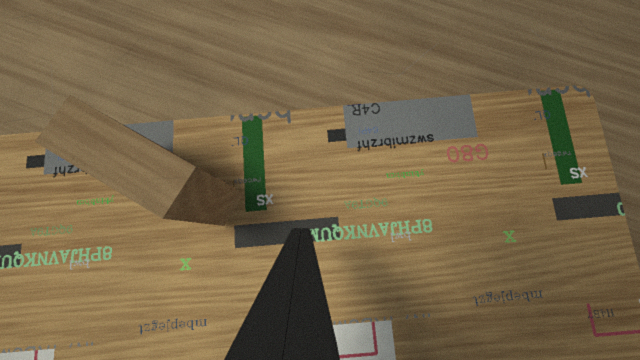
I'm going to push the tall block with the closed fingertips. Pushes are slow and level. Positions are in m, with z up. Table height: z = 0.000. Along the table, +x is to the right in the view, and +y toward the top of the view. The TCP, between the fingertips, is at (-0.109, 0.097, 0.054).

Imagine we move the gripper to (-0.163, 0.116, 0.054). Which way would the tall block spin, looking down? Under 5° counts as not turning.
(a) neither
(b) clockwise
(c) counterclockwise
a
